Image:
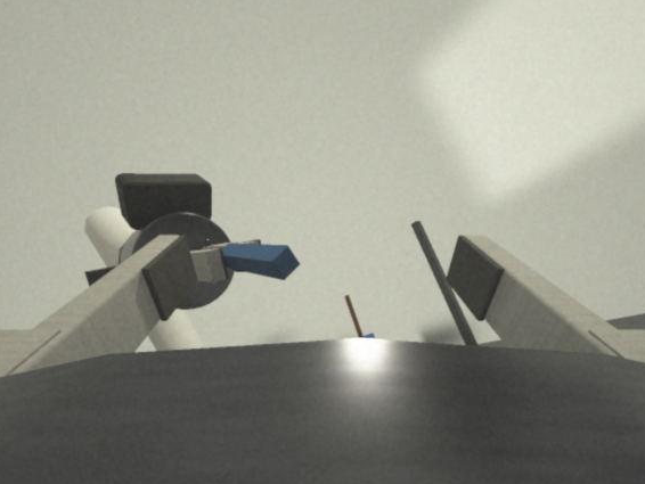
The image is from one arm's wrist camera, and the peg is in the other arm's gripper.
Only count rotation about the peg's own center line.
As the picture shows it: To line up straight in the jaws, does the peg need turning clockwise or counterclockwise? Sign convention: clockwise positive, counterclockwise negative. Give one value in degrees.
28
